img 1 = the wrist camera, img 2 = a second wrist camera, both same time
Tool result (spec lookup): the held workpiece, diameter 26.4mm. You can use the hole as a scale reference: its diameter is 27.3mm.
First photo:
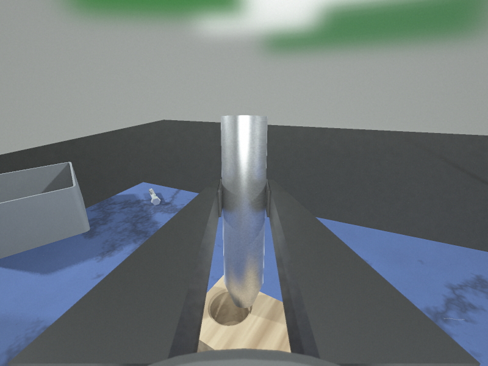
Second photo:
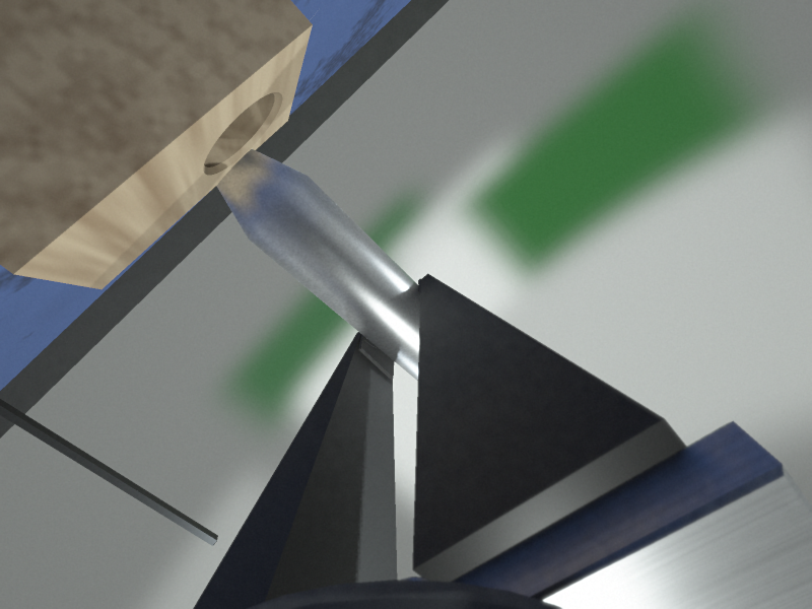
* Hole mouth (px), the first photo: (230, 305)
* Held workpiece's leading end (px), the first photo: (243, 300)
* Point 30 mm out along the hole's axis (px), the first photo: (227, 271)
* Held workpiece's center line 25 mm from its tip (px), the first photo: (243, 267)
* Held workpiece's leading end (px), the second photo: (234, 167)
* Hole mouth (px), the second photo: (244, 135)
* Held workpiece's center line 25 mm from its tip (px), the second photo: (301, 228)
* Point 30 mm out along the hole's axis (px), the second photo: (325, 214)
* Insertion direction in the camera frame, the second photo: [-0.69, -0.67, -0.27]
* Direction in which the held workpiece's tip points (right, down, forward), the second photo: [-0.66, -0.62, -0.43]
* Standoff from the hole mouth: 3 mm
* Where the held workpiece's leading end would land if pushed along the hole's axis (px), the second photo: (226, 159)
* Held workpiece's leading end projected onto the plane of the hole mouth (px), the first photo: (243, 303)
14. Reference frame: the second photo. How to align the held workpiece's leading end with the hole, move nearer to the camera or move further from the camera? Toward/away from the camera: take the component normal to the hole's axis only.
Nearer
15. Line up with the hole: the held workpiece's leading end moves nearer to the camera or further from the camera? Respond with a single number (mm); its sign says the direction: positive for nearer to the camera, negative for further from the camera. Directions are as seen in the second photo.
+4
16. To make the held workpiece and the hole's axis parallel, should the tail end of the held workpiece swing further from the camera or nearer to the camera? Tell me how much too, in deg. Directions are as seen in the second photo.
10° nearer
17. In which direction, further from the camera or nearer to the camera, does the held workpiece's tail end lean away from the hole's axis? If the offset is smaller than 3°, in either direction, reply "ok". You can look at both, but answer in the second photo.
Further
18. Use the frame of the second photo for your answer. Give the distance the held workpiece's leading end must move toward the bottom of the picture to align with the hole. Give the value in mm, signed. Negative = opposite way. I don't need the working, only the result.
-9
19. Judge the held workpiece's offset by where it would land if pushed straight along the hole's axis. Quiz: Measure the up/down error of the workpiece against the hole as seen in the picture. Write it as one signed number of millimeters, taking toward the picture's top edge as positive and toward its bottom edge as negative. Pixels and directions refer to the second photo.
-9 mm
